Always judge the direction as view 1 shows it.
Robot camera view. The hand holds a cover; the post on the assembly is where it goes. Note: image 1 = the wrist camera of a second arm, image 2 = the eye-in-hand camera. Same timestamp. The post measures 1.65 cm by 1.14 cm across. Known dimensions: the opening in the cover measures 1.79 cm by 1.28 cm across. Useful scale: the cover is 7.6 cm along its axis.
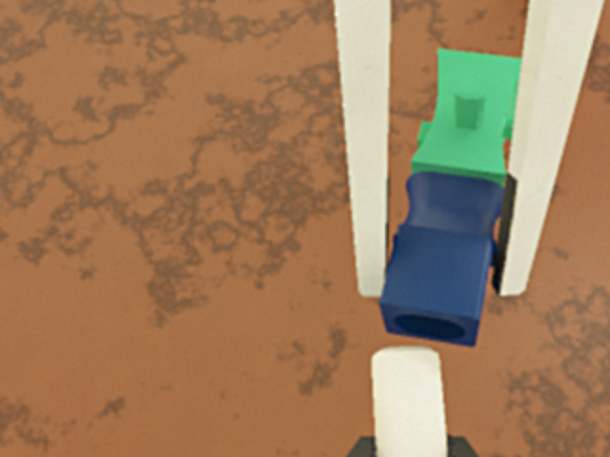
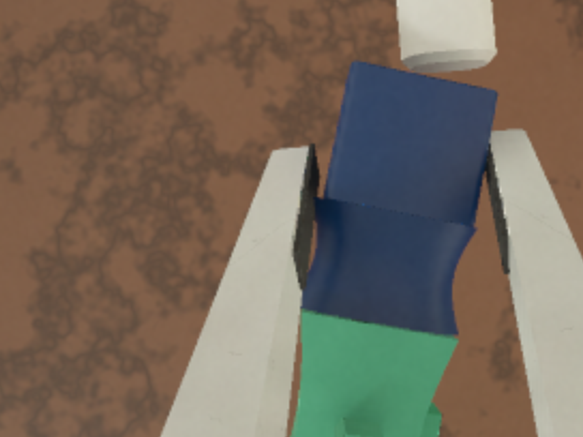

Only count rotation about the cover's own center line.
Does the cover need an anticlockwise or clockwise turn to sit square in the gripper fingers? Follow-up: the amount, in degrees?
Clockwise, 9°
